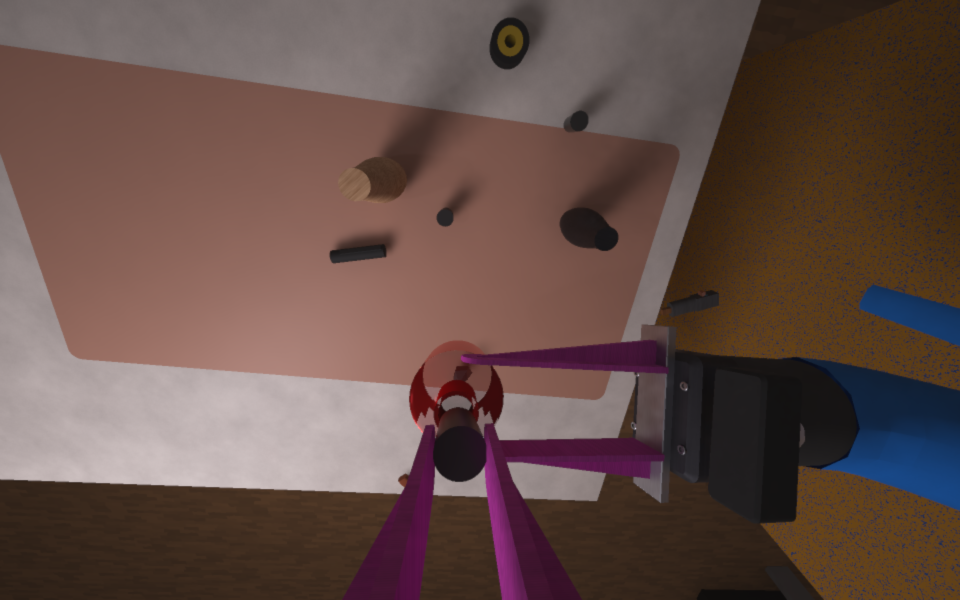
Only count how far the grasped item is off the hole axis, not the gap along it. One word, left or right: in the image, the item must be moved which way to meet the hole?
left
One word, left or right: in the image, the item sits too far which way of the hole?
right
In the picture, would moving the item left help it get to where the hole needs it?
Yes
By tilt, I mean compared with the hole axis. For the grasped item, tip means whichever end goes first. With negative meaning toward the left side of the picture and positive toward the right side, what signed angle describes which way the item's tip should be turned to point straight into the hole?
+2°
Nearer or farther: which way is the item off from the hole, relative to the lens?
Nearer
